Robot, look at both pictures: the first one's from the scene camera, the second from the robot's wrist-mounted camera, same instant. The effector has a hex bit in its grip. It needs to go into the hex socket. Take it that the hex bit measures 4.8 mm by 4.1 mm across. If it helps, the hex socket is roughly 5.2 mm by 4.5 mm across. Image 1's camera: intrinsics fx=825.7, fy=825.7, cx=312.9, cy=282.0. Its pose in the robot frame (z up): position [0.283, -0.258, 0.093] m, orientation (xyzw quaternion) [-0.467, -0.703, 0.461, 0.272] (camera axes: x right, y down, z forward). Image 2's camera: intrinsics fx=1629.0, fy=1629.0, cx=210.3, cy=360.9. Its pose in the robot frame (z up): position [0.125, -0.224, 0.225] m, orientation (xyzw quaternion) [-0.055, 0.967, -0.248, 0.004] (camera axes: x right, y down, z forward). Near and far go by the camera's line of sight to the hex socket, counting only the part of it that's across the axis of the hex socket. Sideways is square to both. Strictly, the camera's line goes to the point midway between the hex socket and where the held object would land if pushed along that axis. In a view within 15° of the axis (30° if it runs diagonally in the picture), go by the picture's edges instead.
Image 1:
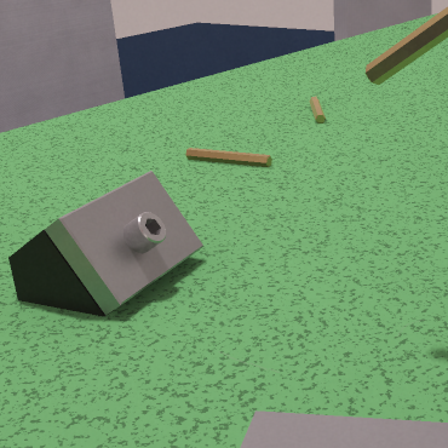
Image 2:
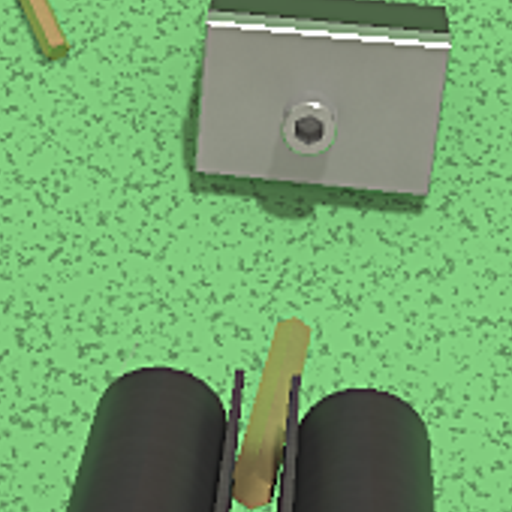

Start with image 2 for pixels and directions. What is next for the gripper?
Swing the hex bit's tail end 4° to the right, pivoting on its tip. Move the hex bit 1 mm toward the viewer. Then push it straight in.
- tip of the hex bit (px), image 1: (371, 76)
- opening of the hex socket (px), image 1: (153, 226)
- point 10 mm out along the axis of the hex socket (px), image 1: (177, 209)
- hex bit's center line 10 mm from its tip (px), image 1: (408, 49)
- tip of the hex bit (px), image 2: (293, 333)
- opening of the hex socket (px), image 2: (309, 130)
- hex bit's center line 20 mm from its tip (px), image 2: (272, 413)
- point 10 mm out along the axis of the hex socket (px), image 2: (307, 151)
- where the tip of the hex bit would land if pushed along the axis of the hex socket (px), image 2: (309, 134)
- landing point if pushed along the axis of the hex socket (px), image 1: (154, 228)
